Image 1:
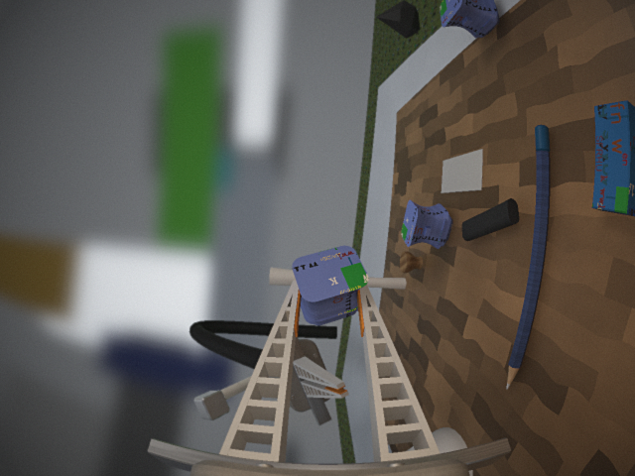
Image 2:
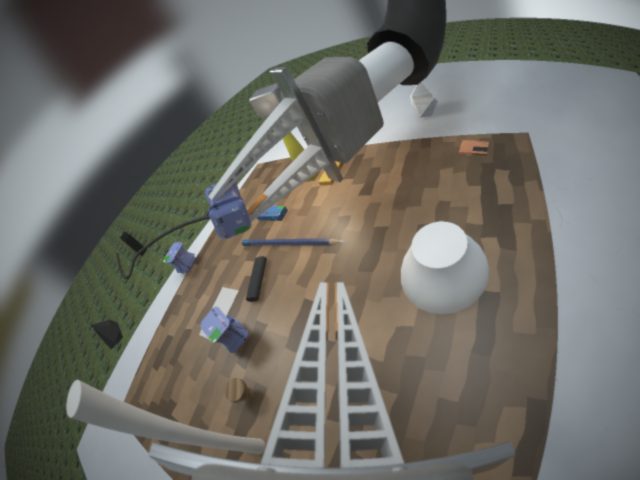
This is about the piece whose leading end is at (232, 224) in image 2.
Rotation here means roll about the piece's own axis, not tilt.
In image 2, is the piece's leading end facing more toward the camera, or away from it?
Toward
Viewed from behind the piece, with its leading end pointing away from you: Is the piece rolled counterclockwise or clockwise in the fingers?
Counterclockwise
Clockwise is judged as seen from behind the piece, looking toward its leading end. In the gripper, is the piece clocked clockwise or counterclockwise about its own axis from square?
Counterclockwise
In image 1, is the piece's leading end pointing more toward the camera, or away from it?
Away
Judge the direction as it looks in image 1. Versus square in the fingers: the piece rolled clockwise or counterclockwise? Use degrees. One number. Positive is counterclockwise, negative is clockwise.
19
